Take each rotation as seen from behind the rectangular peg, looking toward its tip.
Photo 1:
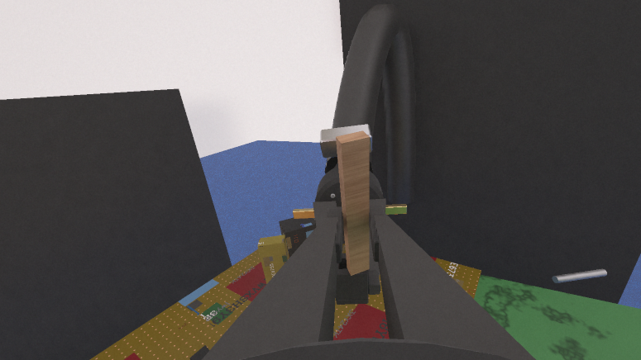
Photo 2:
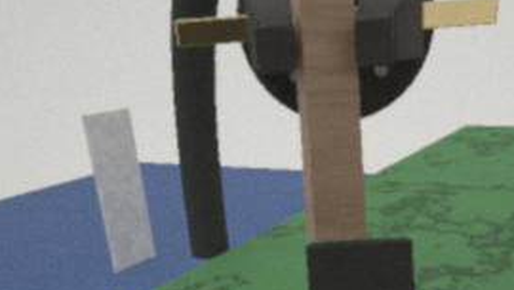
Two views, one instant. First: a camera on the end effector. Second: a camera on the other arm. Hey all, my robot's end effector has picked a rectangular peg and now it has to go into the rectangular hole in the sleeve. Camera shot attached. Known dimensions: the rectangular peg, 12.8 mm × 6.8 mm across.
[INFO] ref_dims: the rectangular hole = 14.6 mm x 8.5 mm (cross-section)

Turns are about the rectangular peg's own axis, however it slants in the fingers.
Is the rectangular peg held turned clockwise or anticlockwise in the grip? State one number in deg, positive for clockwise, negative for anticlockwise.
-21

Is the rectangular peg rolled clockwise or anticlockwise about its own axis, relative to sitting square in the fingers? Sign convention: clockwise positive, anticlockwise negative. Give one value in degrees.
-21
